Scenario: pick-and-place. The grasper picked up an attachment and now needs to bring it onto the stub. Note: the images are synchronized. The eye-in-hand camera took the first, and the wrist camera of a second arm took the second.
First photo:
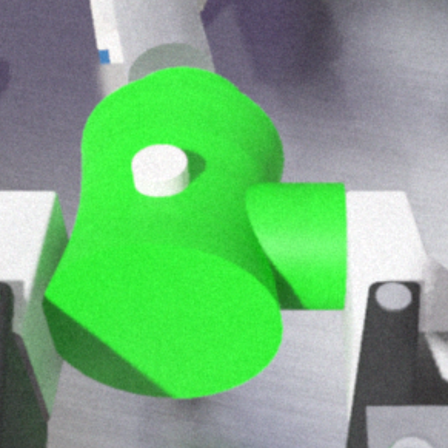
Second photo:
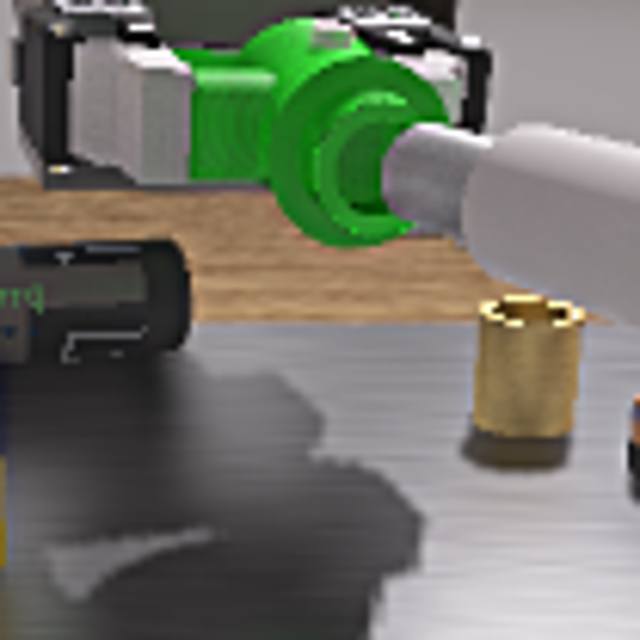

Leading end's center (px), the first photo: [188, 122]
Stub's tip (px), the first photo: [171, 79]
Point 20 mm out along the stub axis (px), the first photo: [189, 153]
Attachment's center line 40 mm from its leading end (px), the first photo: [168, 288]
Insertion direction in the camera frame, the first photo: [-0.23, -0.77, 0.60]
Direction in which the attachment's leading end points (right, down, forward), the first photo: [0.00, -0.74, 0.68]
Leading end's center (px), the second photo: [380, 169]
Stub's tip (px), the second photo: [422, 174]
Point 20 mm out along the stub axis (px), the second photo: [359, 155]
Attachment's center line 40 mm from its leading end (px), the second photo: [313, 117]
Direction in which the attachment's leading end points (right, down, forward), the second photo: [0.30, 0.42, -0.86]
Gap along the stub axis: 11.0 mm
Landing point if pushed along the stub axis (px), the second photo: [415, 180]
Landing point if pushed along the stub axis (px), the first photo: [179, 82]

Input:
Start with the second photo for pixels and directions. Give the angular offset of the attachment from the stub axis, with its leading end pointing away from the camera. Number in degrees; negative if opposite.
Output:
-11

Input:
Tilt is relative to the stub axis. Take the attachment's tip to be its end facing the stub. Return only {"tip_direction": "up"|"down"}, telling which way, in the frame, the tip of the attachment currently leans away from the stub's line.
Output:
{"tip_direction": "down"}

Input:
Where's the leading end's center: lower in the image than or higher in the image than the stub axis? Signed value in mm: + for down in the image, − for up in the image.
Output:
1.3

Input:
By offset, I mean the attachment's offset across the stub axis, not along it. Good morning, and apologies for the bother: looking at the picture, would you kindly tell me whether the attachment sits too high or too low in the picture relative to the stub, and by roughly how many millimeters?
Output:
Too low, by 1.3 mm

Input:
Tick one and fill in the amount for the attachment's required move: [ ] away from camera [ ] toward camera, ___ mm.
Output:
Away from camera, 0.9 mm

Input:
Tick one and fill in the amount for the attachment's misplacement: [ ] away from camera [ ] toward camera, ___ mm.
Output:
Toward camera, 0.9 mm

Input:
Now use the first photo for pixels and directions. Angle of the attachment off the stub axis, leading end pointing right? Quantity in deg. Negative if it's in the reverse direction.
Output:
13

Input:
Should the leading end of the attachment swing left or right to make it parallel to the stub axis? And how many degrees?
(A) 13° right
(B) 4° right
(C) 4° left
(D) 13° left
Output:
D

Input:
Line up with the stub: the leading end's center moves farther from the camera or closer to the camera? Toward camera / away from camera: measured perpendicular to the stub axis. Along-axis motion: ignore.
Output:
Closer

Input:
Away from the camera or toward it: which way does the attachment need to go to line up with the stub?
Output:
toward

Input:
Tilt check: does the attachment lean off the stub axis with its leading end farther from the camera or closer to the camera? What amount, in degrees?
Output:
Farther, 6°

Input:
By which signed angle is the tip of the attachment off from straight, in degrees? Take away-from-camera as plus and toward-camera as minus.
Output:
+6°
